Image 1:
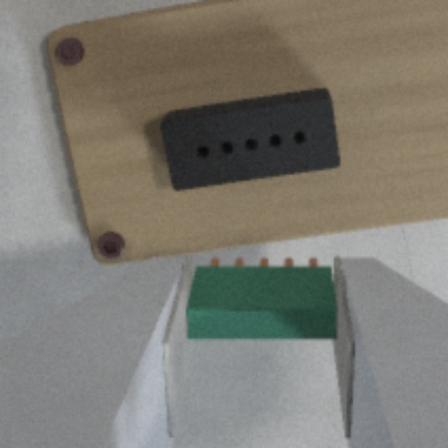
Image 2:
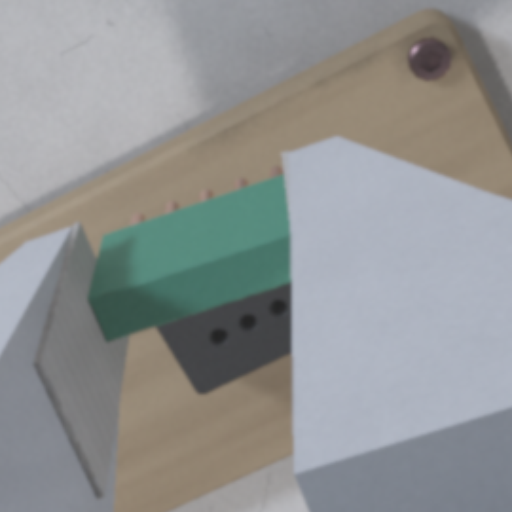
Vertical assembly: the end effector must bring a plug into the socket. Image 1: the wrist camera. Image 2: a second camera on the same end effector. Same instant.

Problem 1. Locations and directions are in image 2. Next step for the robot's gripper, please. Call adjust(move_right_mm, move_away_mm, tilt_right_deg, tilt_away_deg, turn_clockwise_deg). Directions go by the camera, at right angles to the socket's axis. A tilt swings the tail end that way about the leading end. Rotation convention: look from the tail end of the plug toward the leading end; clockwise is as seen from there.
adjust(10.1, 21.1, 0, 0, -8)
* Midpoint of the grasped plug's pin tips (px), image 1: (264, 262)
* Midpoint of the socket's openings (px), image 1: (250, 144)
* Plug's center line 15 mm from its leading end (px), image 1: (263, 290)
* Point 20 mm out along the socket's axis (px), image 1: (247, 170)
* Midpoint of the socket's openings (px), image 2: (279, 308)
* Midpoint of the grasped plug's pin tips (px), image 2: (206, 196)
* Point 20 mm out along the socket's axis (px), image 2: (283, 373)
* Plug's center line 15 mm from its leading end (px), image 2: (204, 238)
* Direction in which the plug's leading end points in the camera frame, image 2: [0.00, -0.35, 0.94]
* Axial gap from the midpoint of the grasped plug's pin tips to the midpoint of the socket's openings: 8 mm
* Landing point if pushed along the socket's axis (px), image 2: (207, 177)
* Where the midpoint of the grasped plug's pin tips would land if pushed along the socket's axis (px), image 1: (264, 248)
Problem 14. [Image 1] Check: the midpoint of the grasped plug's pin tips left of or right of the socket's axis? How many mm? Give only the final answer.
5 mm right
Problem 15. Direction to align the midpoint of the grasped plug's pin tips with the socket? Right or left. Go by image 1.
Left
